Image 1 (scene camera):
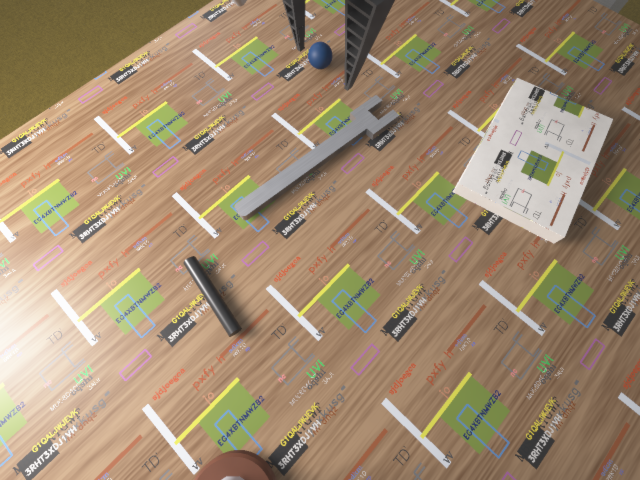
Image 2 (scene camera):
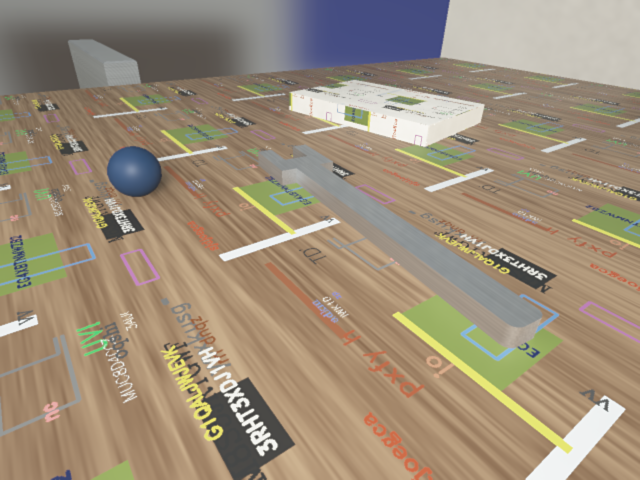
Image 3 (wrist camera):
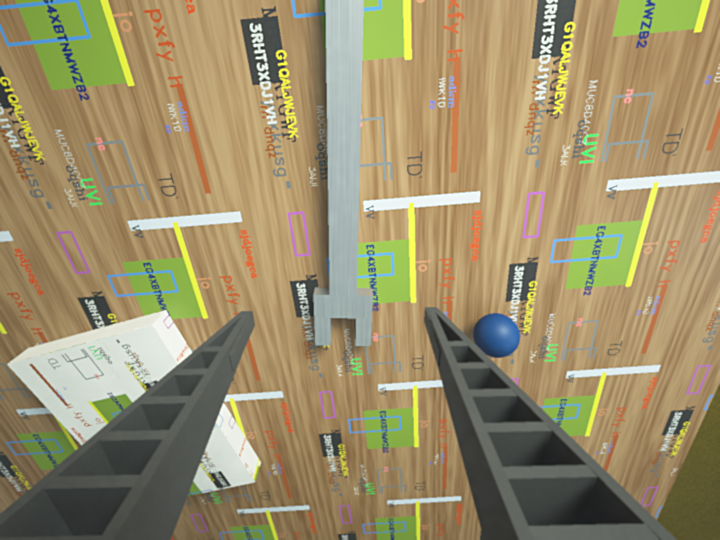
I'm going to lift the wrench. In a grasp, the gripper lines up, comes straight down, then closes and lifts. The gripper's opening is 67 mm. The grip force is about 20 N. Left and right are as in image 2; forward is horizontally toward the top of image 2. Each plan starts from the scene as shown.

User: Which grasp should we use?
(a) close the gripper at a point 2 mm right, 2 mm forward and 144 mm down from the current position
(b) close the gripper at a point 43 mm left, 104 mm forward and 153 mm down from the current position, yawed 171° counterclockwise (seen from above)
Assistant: (a)

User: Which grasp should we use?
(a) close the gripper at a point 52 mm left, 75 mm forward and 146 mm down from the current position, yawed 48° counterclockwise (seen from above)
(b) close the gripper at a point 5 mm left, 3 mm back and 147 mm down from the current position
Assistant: (b)
